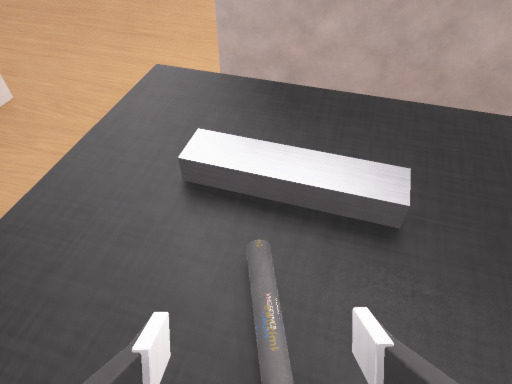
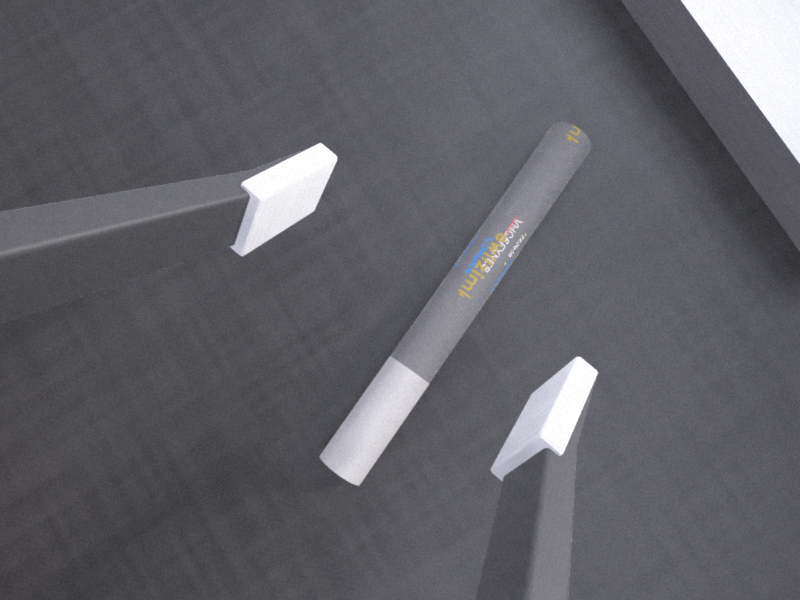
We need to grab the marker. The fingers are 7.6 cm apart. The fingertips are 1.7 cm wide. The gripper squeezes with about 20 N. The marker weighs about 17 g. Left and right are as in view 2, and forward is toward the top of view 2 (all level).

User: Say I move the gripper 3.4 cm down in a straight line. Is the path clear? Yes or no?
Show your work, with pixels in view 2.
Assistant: Path of the gripper's tip: (437, 278) to (430, 296)
Height above the table: 5.7 cm to 2.3 cm
Nothing is in the way.
Answer: Yes
